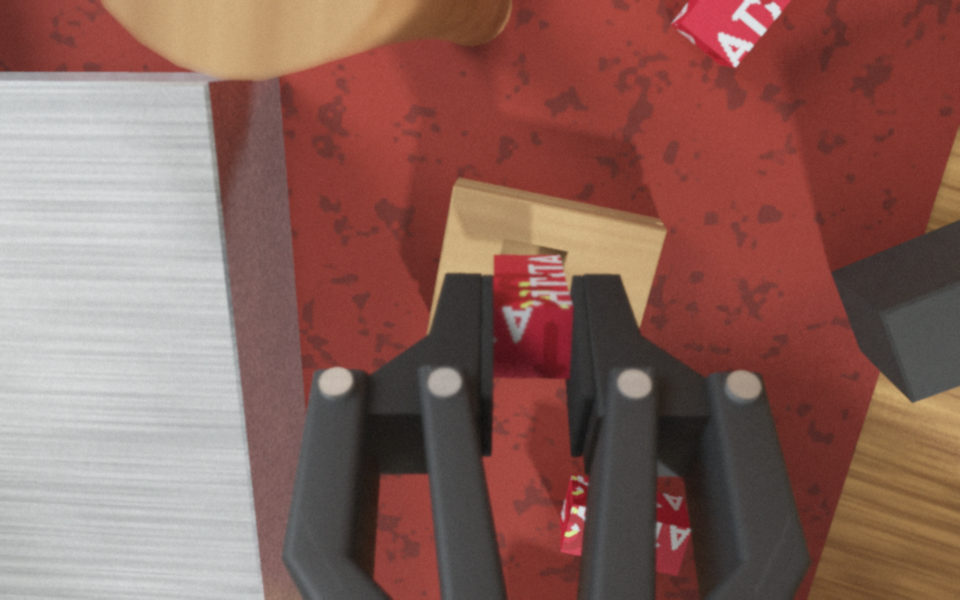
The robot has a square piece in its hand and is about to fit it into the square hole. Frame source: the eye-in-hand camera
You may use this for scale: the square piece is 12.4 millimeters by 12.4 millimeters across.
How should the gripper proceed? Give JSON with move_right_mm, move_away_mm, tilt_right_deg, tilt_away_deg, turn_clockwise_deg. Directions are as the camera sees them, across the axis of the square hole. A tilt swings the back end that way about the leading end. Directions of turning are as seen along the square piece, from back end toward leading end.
{"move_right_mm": 0.5, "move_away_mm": 0.4, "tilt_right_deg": -4, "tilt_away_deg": -3, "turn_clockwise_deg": 10}
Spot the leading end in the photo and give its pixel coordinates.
(525, 285)
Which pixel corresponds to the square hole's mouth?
(529, 275)
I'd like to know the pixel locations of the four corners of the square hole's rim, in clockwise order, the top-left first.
(503, 238), (568, 251), (554, 312), (490, 299)
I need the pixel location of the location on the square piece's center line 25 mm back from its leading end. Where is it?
(531, 340)
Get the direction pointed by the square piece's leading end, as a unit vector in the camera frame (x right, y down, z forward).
[0.02, -0.37, 0.93]
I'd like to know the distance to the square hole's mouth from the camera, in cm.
15.6 cm
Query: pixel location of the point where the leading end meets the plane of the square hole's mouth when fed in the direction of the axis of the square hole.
(527, 273)
